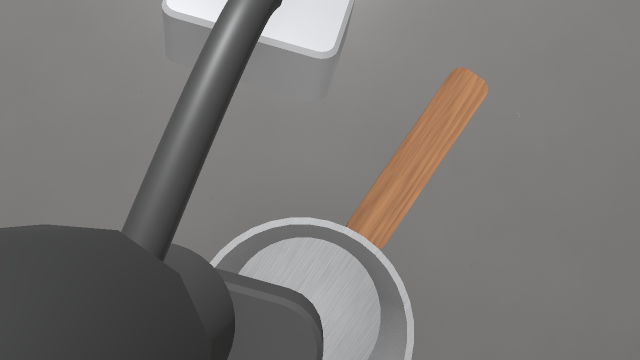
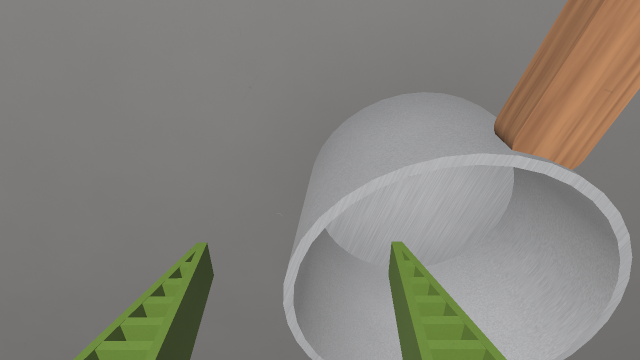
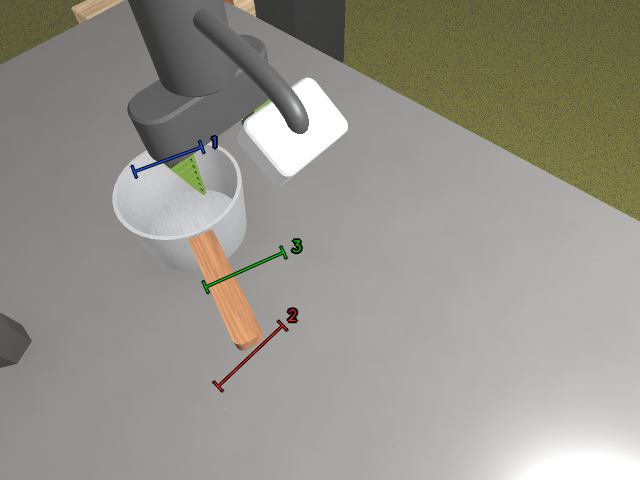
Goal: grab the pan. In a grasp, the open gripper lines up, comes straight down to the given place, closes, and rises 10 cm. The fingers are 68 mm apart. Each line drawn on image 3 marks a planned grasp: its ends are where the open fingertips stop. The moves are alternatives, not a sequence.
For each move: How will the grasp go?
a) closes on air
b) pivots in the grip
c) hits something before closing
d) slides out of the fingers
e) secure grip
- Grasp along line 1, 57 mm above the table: c
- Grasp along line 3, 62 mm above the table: b
